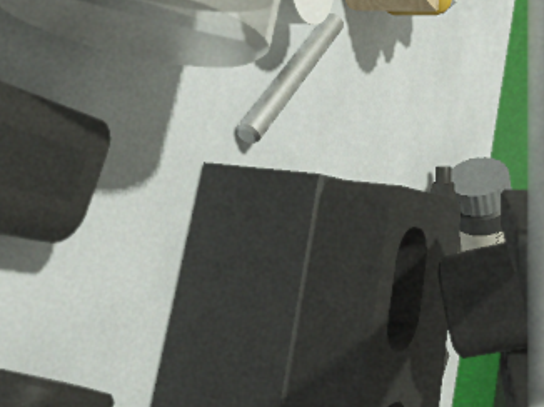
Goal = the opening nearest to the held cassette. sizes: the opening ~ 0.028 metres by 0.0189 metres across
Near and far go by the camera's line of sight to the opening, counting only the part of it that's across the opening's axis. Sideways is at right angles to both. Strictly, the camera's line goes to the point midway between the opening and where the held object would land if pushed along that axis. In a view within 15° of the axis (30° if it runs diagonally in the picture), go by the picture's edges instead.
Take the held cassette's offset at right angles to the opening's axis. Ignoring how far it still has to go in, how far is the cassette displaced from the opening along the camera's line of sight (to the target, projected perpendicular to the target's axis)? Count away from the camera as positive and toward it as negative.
+7.3 mm
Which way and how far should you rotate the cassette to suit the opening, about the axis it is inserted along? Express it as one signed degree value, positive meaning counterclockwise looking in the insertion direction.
-5.8°
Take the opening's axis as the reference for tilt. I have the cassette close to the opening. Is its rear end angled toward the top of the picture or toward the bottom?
Top
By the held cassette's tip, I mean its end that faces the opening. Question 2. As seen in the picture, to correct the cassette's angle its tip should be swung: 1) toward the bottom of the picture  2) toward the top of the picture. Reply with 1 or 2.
2
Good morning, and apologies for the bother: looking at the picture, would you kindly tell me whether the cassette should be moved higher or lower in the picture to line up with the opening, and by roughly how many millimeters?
Higher, by 2.3 mm
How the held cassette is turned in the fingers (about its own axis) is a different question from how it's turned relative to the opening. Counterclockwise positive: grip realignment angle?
+11.5°
